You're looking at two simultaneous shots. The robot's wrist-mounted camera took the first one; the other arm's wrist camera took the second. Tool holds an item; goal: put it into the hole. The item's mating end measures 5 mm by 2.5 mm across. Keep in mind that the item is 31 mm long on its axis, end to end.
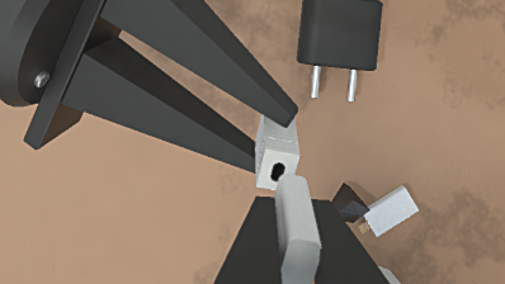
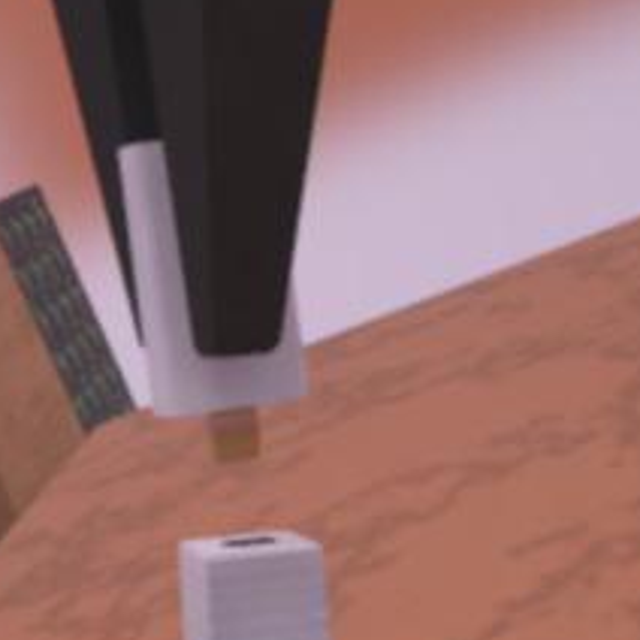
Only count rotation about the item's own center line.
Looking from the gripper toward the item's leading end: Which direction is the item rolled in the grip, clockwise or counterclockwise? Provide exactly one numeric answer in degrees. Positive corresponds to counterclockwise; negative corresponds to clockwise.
-10.2
